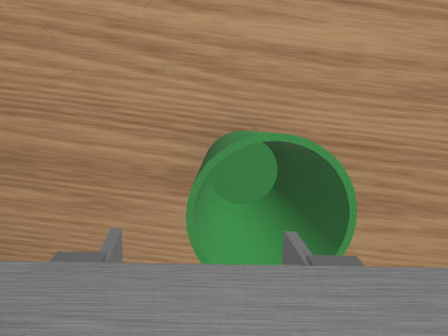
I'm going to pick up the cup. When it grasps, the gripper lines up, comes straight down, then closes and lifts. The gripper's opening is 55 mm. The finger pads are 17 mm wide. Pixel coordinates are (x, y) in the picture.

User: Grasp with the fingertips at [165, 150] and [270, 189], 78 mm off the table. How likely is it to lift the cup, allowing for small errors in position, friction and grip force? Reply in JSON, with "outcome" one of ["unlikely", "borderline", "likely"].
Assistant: {"outcome": "likely"}
